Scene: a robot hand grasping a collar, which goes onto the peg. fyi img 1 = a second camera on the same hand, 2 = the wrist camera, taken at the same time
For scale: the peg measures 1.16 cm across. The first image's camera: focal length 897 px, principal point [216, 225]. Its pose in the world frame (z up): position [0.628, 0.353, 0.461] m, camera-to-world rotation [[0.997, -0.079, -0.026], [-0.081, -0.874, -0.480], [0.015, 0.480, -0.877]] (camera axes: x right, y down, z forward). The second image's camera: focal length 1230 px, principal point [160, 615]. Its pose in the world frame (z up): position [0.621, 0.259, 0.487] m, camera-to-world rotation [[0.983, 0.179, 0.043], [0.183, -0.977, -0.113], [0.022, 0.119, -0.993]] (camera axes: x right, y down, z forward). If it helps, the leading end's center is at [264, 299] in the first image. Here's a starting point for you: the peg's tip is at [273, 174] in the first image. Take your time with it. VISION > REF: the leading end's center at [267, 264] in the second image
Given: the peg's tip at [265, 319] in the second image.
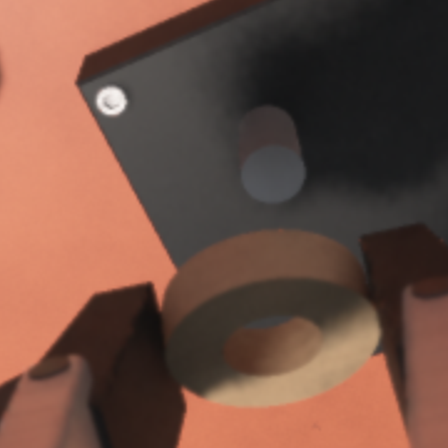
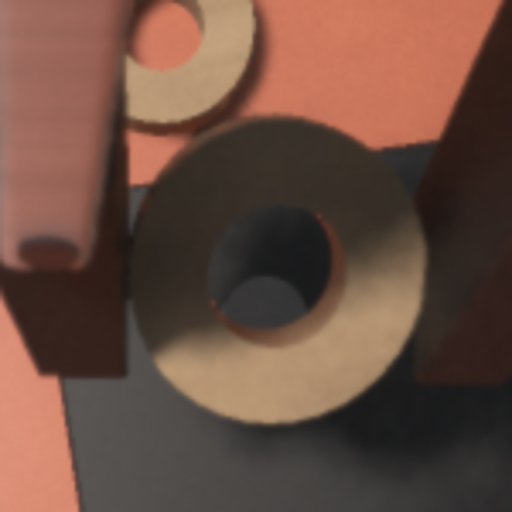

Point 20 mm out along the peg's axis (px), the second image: [282, 299]
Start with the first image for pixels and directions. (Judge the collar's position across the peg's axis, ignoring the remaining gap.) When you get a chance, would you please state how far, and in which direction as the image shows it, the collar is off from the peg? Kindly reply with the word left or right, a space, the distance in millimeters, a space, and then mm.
left 4.1 mm
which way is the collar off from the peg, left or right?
left
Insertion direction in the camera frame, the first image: [-0.02, -0.48, 0.88]
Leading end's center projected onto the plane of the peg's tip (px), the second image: [235, 312]
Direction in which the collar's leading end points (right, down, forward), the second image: [-0.04, -0.43, 0.90]
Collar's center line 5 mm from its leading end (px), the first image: [269, 327]
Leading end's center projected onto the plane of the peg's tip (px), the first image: [250, 175]
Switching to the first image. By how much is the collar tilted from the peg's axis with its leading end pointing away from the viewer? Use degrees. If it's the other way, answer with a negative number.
-18
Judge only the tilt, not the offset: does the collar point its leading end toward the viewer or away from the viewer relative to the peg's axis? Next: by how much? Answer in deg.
Toward, 18 degrees
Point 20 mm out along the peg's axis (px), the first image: [281, 227]
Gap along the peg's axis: 40.6 mm
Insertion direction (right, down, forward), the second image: [-0.02, -0.12, 0.99]
